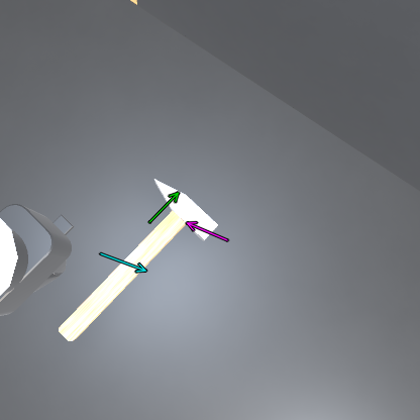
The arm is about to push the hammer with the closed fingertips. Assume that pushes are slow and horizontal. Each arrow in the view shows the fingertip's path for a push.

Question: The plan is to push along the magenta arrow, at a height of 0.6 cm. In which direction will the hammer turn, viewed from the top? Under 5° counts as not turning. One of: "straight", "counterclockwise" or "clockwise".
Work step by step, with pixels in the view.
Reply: The push goes from [227, 240] to [187, 223].
In the view, it goes mostly left.
The center of mass is at [180, 219].
The push's line passes through the center of mass.
Pushing left, through the center of mass, slides it with almost no turn.
Answer: straight
